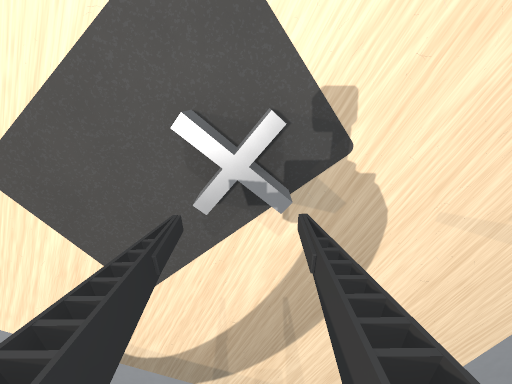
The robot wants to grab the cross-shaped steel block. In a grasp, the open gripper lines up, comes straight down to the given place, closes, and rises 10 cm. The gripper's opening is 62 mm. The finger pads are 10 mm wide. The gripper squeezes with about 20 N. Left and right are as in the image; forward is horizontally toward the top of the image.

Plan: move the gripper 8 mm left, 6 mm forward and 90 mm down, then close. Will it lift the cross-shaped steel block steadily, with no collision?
Yes.
